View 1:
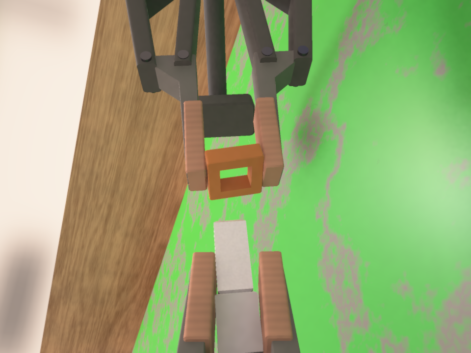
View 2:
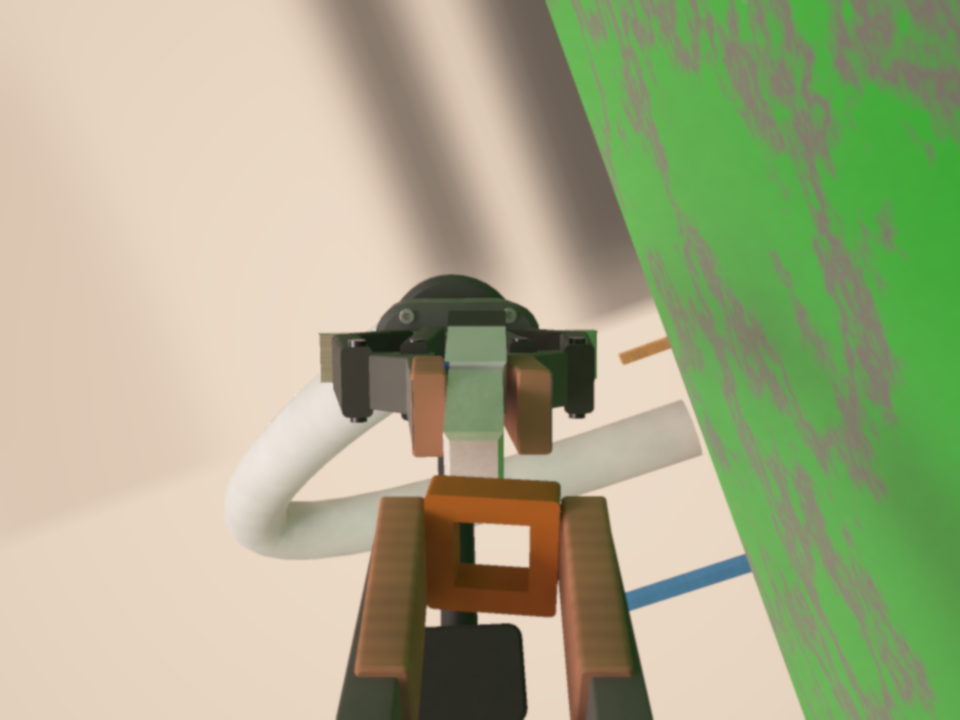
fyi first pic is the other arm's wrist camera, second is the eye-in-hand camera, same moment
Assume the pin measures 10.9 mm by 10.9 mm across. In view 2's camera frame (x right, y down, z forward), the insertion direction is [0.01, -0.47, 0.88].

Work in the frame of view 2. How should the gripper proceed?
Tilt the gripped square ring's rear end 6.2 degrees right and 8.2 degrees to the far side, pivoting on its leading end. Shift the gripped square ring 3.9 mm left and 1.6 mm to the near side. Then push it straight on.

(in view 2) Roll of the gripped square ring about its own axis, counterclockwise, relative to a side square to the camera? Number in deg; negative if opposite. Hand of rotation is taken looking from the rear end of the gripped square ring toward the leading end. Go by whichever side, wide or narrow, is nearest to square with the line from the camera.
9.2
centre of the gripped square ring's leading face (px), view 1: (236, 179)
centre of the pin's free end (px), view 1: (229, 226)
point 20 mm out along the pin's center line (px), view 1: (225, 178)
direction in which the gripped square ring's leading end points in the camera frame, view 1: [0.19, 0.72, -0.66]
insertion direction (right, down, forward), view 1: [0.08, 0.82, -0.56]
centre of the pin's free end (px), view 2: (473, 460)
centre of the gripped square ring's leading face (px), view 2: (495, 533)
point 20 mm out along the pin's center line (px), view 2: (471, 532)
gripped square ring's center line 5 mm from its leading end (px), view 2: (492, 550)
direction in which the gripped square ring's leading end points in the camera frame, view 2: [0.12, -0.33, 0.94]
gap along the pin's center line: 18.2 mm
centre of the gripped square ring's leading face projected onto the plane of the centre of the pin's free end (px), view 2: (495, 468)
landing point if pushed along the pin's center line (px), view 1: (240, 223)

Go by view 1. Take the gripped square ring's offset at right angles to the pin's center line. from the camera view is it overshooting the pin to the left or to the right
to the right

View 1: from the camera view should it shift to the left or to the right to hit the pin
to the left

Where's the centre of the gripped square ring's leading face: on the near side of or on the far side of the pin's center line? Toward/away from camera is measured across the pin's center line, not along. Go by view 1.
near side
